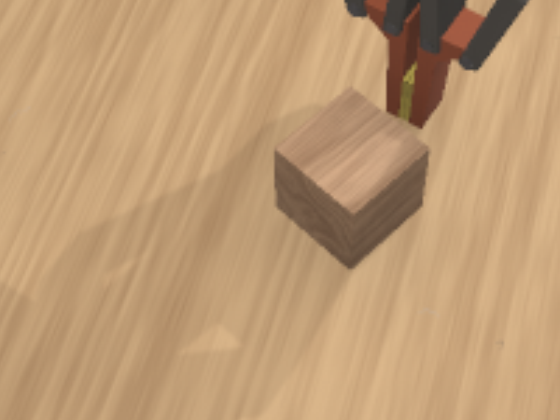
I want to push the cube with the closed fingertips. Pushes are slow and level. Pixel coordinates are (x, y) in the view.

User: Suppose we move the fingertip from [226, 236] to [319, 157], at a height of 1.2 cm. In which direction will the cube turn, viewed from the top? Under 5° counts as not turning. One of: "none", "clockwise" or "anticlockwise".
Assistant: clockwise
